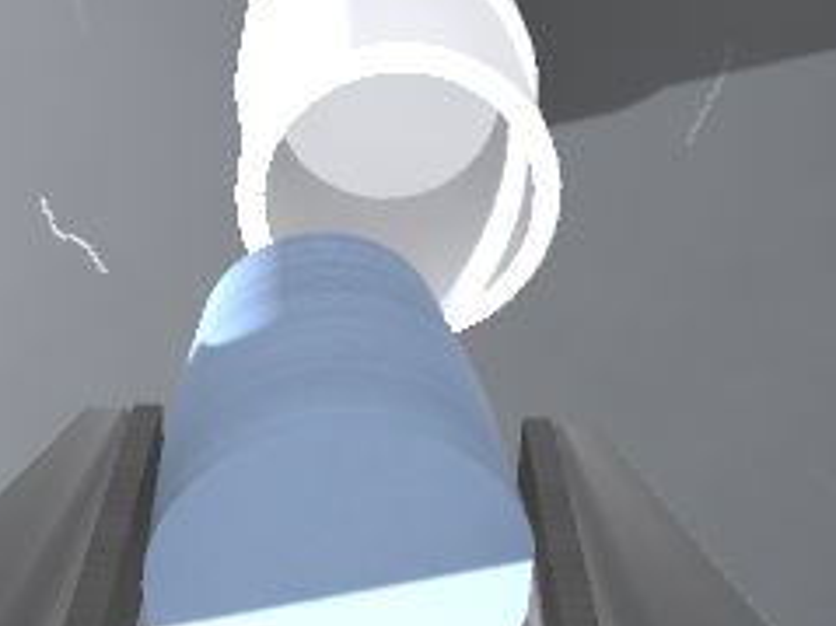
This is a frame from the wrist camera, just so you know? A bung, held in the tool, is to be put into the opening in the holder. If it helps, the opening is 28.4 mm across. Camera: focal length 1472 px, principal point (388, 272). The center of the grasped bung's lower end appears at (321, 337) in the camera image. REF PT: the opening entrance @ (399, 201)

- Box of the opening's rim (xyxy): [263, 72, 533, 320]
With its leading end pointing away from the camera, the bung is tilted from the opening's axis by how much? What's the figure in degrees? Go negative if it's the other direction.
-5
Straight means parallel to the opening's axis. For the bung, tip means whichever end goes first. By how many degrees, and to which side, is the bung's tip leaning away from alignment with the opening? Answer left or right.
3 degrees, left
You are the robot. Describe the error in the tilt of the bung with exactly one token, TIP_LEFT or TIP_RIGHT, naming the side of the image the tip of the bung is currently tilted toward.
TIP_LEFT
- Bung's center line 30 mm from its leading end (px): (338, 547)
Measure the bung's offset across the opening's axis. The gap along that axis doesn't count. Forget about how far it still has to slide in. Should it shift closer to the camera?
Yes
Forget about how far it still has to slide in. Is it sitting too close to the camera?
No
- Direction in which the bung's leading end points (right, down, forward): [-0.08, -0.51, 0.86]
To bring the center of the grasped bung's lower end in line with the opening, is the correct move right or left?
Right
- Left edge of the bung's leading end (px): (200, 346)
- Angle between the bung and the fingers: 8 degrees
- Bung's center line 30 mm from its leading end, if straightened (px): (319, 522)
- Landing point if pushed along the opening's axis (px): (322, 257)
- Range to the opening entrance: 15.4 cm
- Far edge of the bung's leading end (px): (327, 434)
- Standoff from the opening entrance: 18.0 mm
